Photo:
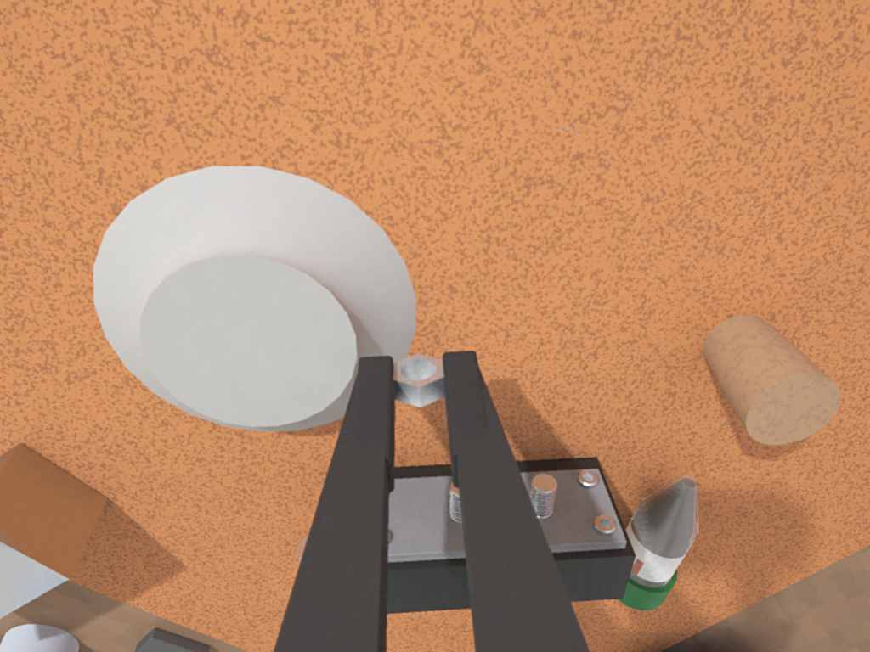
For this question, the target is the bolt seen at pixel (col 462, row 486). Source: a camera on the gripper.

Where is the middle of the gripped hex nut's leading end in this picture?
x=419, y=390

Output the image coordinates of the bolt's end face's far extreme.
x=462, y=477

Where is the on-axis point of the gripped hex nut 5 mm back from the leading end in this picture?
x=418, y=375

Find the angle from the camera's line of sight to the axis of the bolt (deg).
42

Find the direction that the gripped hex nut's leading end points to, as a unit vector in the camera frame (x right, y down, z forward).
[0.04, 0.84, 0.54]

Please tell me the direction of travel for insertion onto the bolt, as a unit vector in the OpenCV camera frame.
[-0.01, 0.83, 0.56]

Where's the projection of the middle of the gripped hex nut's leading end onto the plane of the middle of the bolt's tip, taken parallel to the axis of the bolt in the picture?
x=420, y=494

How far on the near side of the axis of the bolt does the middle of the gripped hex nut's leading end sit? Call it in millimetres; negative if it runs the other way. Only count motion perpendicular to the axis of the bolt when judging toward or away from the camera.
3.5

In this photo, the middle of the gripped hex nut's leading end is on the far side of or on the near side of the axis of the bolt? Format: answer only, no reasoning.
Near side

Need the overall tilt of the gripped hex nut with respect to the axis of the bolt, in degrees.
3
